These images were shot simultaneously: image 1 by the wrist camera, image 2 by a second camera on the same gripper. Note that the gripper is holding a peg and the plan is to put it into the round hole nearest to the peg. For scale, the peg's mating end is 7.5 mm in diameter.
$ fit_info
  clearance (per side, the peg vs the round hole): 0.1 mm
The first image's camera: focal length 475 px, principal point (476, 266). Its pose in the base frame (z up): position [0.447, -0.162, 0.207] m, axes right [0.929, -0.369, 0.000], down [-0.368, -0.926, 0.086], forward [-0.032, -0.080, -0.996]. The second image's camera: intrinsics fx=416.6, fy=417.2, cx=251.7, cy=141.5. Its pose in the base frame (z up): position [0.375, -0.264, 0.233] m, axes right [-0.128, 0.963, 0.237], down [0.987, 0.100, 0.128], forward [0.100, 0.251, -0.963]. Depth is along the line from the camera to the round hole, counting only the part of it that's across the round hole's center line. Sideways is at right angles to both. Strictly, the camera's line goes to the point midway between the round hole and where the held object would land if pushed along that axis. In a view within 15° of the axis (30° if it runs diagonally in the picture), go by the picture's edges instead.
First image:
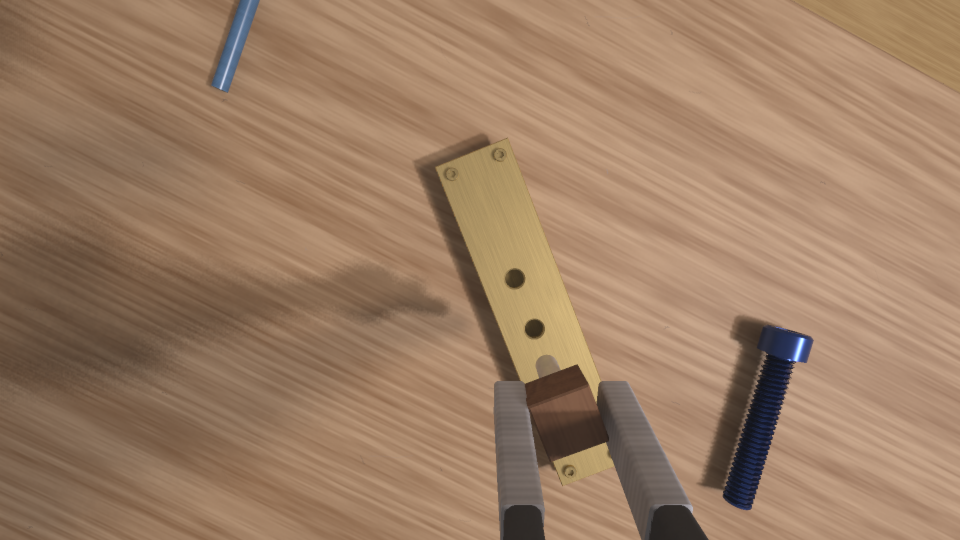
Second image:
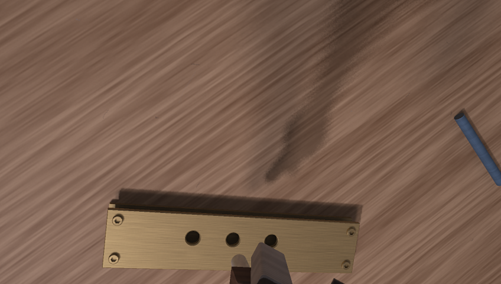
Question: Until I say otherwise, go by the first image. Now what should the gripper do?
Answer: Tilt the peg's back end 4° up in the image, pivoting on its tip. Shift the peg 4.8 mm up in the image. Then push it straight in.
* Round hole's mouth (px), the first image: (534, 329)
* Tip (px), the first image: (546, 365)
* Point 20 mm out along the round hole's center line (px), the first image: (540, 340)
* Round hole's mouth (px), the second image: (233, 239)
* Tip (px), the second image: (238, 261)
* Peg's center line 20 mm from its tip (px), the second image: (245, 279)
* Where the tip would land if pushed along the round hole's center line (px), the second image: (225, 236)
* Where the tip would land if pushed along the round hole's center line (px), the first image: (534, 340)
